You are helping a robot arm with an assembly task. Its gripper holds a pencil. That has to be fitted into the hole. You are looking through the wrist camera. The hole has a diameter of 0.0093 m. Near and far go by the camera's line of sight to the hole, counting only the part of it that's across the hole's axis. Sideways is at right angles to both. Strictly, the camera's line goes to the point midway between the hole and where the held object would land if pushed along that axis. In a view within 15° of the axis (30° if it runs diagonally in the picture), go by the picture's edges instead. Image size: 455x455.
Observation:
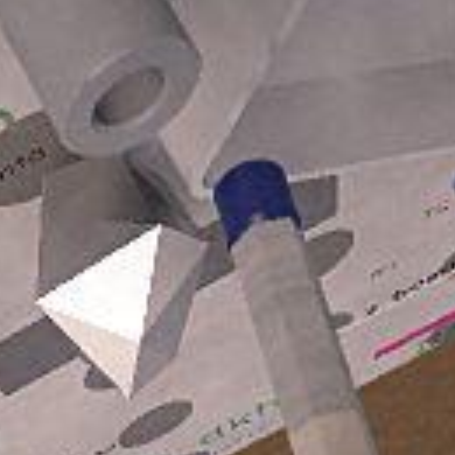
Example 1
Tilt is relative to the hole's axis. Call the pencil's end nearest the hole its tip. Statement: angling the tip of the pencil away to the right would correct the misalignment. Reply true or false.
false
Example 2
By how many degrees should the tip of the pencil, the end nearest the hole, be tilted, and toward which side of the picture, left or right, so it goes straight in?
10° to the left
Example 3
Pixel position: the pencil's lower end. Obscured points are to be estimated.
(246, 179)
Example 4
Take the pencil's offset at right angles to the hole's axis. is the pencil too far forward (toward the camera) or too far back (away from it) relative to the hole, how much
too far back, 7.1 mm
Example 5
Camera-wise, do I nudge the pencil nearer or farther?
nearer
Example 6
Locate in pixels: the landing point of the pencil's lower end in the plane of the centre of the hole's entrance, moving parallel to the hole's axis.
(196, 95)
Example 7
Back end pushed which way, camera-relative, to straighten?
Away from the camera.
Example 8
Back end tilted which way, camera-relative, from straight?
Toward the camera.
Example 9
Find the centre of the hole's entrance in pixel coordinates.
(132, 102)
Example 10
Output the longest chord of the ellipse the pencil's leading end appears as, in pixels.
59
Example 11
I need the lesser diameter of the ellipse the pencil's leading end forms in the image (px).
34
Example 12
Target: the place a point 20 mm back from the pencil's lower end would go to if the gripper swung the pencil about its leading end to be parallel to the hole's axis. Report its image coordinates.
(326, 313)
